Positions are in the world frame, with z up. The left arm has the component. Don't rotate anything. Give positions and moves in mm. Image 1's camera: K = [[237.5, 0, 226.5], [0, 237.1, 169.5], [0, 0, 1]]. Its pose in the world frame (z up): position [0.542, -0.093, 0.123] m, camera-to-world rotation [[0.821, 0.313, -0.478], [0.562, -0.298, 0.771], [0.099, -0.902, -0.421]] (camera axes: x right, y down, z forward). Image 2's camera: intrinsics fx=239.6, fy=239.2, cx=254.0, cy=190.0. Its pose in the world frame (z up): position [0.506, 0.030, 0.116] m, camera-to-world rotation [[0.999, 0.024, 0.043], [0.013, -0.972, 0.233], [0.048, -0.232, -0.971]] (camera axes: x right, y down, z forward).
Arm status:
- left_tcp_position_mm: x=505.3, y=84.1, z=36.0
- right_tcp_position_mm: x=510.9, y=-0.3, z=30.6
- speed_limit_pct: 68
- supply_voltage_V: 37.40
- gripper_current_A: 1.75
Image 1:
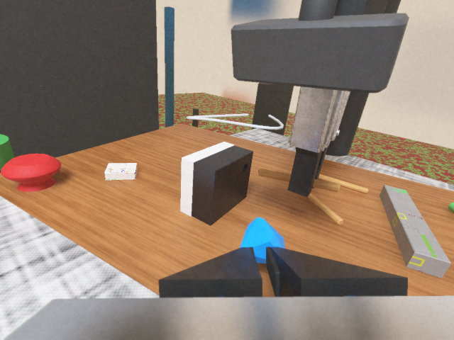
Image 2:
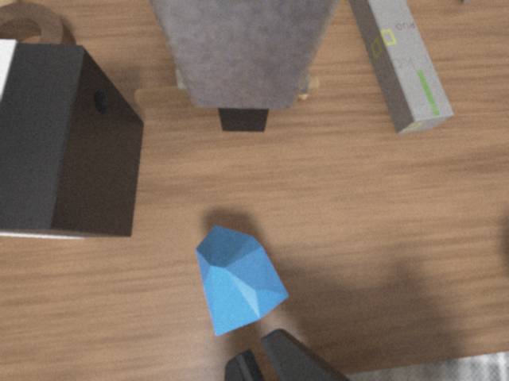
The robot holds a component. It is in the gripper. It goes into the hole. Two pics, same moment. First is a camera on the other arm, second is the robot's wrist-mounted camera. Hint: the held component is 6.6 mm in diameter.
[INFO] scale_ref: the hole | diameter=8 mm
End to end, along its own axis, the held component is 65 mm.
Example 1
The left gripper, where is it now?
x=505.3, y=84.1, z=36.0
